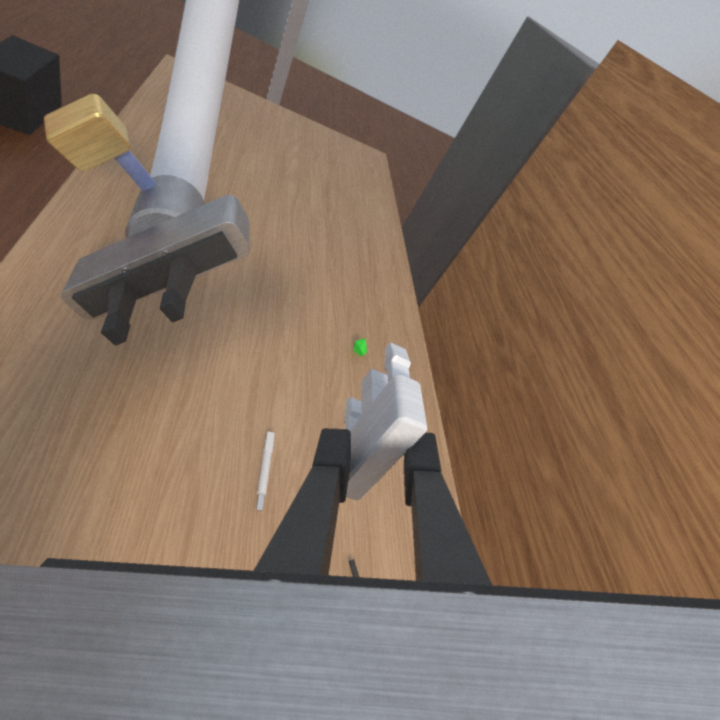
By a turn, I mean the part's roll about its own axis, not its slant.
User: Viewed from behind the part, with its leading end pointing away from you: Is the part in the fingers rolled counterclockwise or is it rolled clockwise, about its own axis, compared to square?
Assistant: clockwise
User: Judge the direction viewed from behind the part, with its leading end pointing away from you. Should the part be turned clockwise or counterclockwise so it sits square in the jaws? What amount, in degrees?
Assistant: counterclockwise, 29 degrees
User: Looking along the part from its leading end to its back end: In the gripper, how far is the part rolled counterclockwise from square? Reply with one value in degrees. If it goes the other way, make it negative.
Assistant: 29
